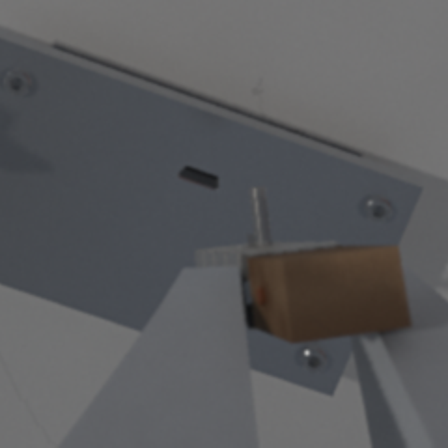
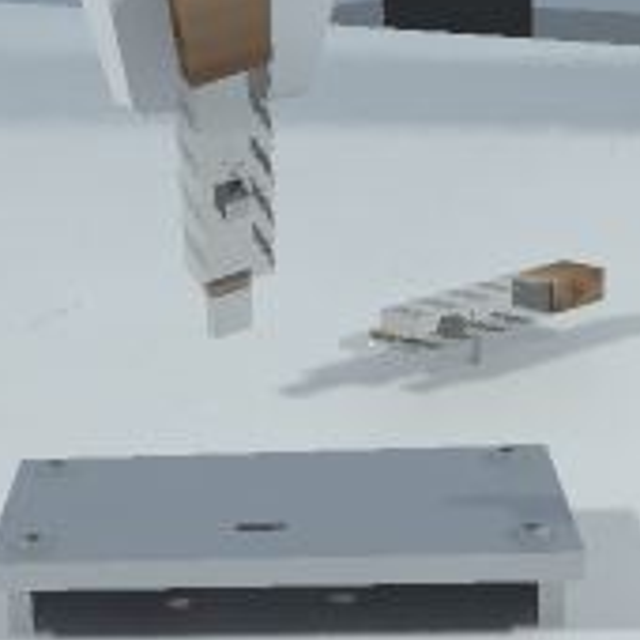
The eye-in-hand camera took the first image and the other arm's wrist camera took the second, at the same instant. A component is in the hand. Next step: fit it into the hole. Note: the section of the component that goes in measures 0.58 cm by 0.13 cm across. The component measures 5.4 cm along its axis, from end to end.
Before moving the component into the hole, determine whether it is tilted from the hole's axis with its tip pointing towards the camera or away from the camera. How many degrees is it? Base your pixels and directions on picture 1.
away, 30 degrees
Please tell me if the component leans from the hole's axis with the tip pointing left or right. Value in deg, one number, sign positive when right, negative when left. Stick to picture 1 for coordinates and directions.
-10
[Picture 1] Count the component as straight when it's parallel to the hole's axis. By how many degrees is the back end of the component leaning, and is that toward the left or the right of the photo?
10°, toward the right.
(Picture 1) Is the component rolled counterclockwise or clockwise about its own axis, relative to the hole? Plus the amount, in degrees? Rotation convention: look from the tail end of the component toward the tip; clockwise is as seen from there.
counterclockwise, 24 degrees
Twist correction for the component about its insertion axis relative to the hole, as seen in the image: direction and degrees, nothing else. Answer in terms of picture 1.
clockwise 24°
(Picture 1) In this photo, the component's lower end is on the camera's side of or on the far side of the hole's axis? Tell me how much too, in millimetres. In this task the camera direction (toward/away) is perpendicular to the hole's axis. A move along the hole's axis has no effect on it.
far side, 0.4 mm
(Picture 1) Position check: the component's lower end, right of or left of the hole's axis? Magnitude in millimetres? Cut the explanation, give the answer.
right, 2.3 mm
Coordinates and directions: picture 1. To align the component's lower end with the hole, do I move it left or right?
left
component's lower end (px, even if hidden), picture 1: x=218, y=272
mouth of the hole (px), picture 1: x=200, y=177
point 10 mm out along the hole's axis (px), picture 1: x=200, y=209
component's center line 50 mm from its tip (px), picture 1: x=332, y=291
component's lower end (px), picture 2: x=232, y=329
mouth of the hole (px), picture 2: x=260, y=526
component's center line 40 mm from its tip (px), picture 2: x=221, y=69
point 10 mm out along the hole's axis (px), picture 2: x=257, y=449
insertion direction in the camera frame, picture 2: [0.09, 0.95, 0.28]
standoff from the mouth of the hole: 25.3 mm
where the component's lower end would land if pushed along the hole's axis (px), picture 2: x=241, y=528
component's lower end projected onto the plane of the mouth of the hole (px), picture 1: x=215, y=180
